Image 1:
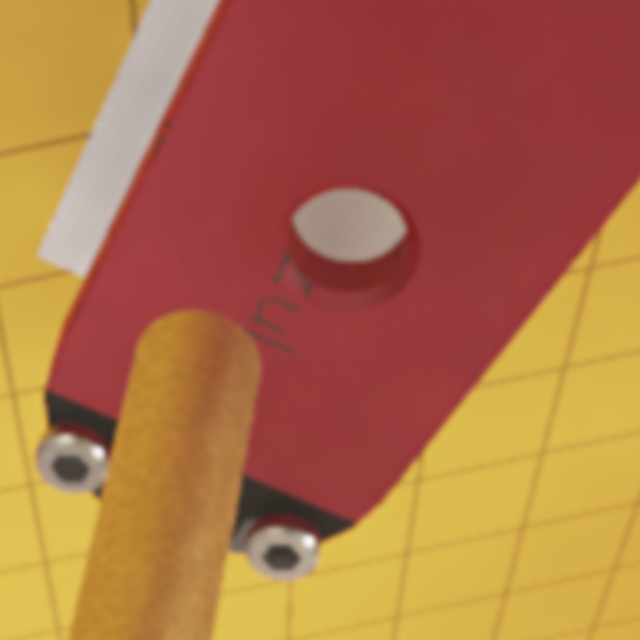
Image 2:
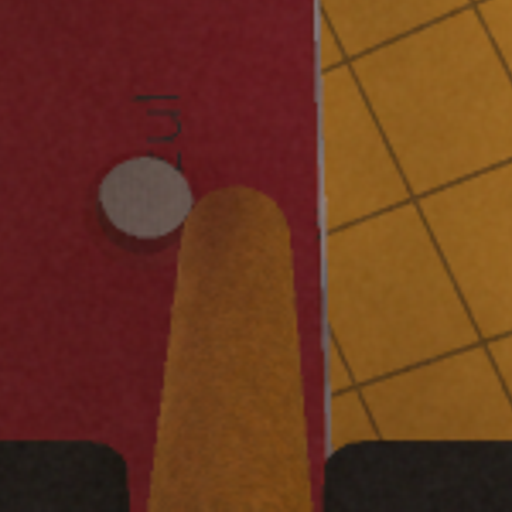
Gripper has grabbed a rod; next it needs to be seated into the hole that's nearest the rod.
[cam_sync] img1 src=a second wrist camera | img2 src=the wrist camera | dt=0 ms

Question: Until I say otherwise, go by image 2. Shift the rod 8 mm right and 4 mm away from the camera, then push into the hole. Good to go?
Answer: No. That move goes the wrong way. Move the rod 8 mm left and 4 mm away from the camera. Then guide it straight in.
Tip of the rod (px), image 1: [198, 362]
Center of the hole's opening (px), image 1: [345, 250]
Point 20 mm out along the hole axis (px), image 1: [320, 426]
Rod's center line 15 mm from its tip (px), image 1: [167, 510]
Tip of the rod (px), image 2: [236, 240]
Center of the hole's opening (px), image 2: [143, 210]
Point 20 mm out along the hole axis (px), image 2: [125, 306]
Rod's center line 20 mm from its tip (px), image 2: [233, 357]
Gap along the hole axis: 15 mm
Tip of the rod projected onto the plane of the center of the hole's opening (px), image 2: [236, 175]
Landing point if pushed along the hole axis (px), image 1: [225, 233]
